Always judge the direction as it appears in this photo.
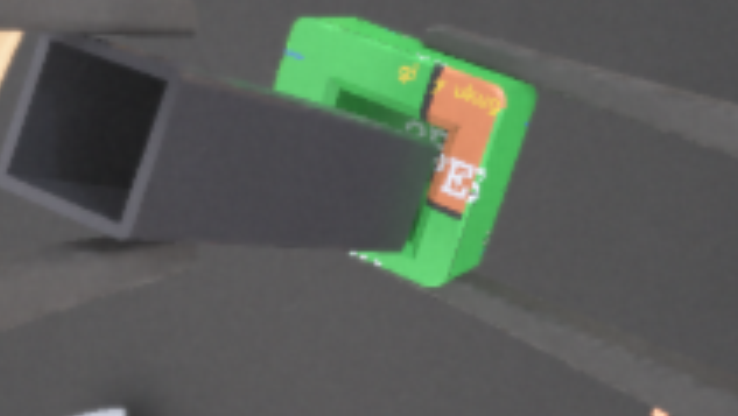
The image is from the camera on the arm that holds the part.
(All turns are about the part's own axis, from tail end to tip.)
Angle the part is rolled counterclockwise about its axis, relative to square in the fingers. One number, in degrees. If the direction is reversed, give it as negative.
-17
